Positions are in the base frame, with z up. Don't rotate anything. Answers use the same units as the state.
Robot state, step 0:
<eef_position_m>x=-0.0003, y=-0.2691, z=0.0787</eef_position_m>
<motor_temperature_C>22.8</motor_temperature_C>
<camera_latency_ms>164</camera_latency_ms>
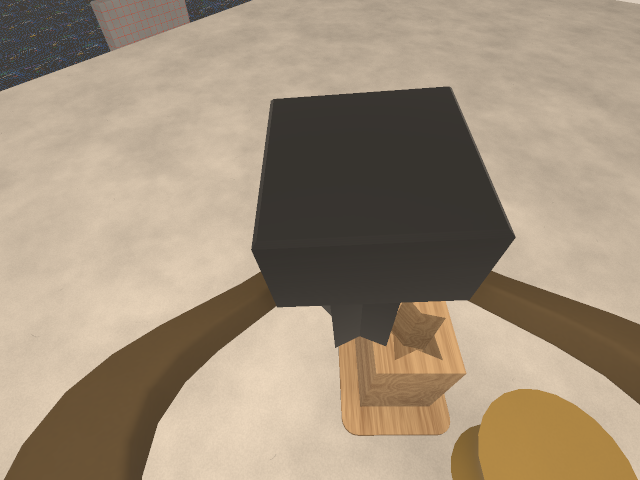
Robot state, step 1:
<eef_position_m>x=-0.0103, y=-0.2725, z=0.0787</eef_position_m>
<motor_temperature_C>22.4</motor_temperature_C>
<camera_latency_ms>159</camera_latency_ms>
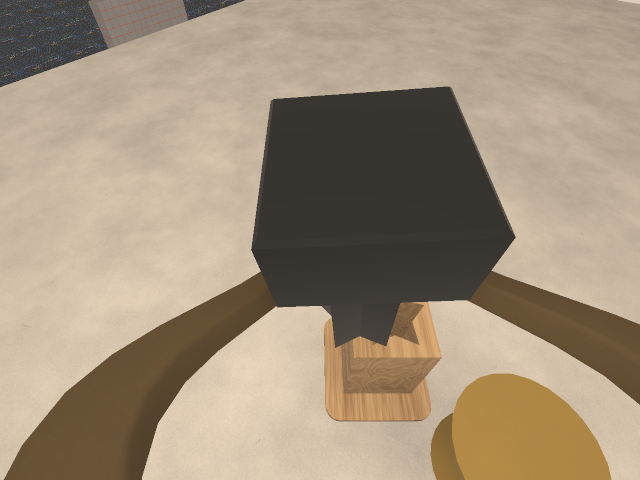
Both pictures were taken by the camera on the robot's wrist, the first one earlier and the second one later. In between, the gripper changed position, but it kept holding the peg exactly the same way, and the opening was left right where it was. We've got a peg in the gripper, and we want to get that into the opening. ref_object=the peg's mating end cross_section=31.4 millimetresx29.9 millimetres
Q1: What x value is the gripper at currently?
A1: -0.0103 m
